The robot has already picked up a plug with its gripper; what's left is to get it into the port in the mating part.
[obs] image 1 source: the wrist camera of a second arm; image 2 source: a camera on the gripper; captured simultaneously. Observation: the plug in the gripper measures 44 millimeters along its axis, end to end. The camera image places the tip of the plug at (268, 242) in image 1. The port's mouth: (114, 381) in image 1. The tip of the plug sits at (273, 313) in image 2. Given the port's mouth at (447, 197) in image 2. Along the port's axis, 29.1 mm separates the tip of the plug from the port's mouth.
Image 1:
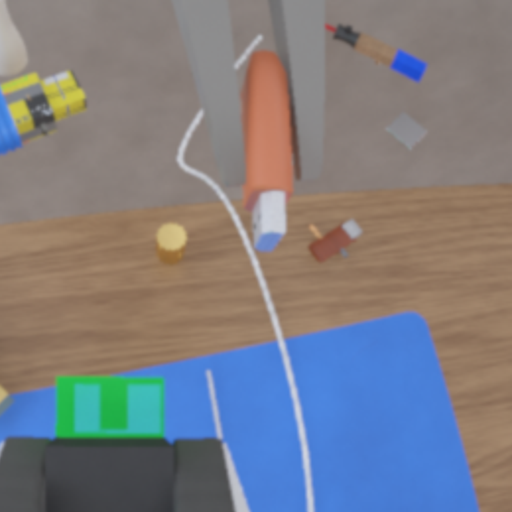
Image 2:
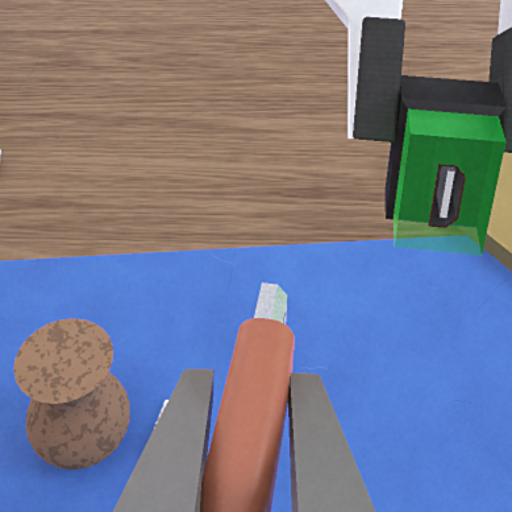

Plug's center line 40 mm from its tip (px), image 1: (262, 77)
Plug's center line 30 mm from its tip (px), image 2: (243, 463)
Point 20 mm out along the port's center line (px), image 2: (457, 262)
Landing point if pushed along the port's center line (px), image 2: (289, 214)
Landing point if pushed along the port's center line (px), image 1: (272, 382)

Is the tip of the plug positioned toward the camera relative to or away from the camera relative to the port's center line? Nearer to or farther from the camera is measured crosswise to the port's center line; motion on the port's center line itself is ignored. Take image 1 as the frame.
Away

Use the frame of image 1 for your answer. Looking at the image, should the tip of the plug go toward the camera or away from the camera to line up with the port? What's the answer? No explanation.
Toward

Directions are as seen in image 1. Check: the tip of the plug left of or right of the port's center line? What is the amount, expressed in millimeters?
Right, 30.6 mm

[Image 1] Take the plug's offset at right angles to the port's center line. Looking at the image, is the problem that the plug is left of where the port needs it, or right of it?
It's right of it.

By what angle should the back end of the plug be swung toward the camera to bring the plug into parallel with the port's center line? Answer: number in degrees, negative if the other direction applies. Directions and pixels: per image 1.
1.0

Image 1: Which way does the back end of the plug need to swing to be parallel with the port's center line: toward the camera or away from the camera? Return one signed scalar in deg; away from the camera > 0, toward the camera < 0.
-1.0

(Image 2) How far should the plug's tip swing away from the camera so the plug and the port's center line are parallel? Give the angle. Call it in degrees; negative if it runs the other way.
0.7
